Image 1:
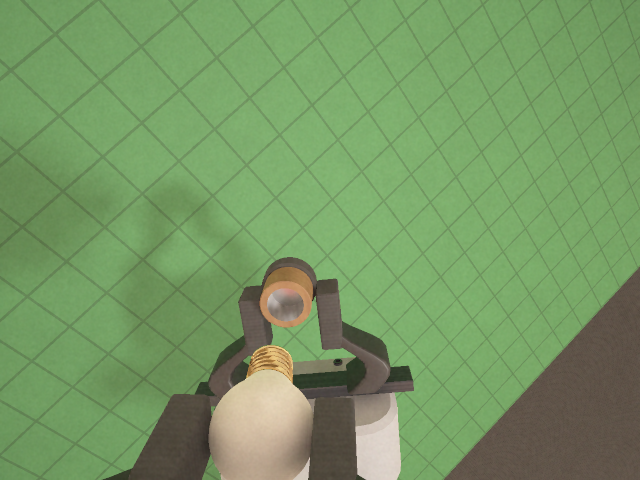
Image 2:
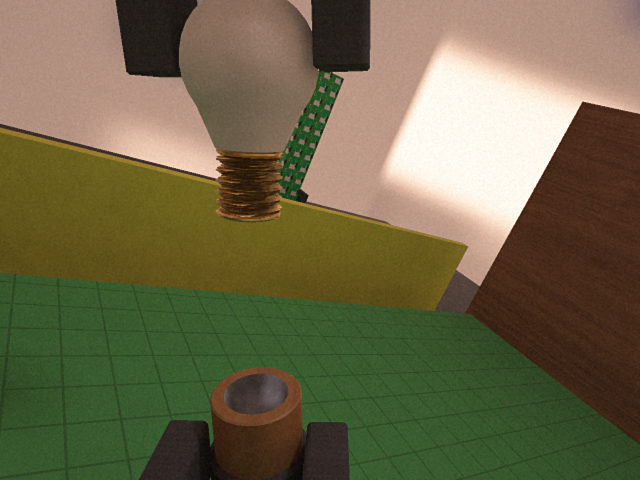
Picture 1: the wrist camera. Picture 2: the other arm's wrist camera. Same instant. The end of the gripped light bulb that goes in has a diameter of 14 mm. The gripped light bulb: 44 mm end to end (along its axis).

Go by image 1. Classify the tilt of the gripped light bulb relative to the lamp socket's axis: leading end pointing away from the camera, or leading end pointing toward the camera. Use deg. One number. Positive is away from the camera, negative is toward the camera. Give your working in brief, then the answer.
If it were straight, the gripped light bulb would be seen about 36° from end-on
It's seen about 34° from end-on
Its back end leans 36 - 34 = 2° toward the camera, so its leading end points away from the camera
=> 2
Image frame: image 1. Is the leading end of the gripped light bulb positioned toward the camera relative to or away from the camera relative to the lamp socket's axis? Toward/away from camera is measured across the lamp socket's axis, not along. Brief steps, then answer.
Image 1: leading end at x=271, y=362, lamp socket at x=285, y=305
Image 2: leading end at x=249, y=214, lamp socket at x=256, y=392
Let g be the gap along the axis, d the offset away from image 1's camera, and s the offset to the right in image 1
s ≈ -0.5 mm
In image 1 it looks 18.6 mm out along the axis: 0.47 g + 0.88 d = 18.6
In image 2 it looks 36.1 mm out along the axis: 0.8 g - 0.51 d - 0.3 s = 36.1
Solving: g = 43.6 mm, d = -2.1 mm
=> toward
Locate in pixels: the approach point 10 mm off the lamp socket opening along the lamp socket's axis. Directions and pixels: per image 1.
x=282, y=317
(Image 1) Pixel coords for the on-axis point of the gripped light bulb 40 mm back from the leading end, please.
x=259, y=461
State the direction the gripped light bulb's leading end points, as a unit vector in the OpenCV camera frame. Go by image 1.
[-0.05, -0.30, 0.95]
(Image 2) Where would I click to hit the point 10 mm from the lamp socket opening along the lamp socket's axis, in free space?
x=254, y=356
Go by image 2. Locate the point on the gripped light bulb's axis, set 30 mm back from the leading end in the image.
x=250, y=65
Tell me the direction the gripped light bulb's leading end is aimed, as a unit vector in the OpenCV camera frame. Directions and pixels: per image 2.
[-0.06, 0.96, 0.28]
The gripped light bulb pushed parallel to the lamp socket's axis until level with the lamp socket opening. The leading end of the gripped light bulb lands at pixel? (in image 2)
x=258, y=386
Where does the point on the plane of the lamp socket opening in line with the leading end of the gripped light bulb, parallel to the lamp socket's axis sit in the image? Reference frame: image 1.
x=285, y=300
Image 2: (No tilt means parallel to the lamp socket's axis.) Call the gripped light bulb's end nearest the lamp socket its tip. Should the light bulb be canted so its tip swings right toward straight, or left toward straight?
Right
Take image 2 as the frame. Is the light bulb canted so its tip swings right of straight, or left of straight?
Left
